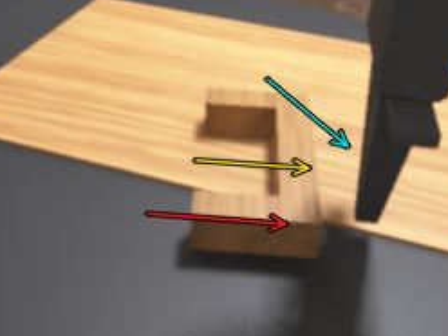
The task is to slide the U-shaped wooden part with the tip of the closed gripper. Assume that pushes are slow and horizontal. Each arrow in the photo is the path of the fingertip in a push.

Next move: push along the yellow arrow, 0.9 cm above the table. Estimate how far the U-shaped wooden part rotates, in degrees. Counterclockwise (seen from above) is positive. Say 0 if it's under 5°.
0
